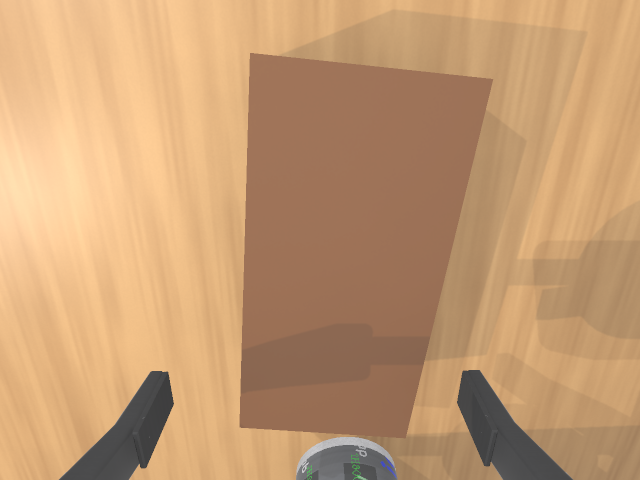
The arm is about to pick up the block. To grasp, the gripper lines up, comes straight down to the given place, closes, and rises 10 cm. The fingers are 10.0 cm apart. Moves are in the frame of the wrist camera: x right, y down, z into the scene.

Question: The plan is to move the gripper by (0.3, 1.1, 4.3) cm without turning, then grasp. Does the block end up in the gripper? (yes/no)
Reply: no

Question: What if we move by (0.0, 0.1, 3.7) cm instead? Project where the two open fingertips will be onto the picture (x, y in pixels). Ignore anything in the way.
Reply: (202, 360) and (430, 359)

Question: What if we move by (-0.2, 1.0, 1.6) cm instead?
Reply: (180, 398) and (439, 396)

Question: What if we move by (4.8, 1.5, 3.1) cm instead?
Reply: (311, 396) and (546, 395)

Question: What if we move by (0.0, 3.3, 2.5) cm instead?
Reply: (194, 444) and (437, 443)

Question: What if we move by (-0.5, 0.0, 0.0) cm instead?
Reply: (156, 387) and (444, 386)

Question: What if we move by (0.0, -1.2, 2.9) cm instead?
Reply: (197, 334) and (435, 333)

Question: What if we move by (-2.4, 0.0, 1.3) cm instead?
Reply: (121, 375) and (385, 374)
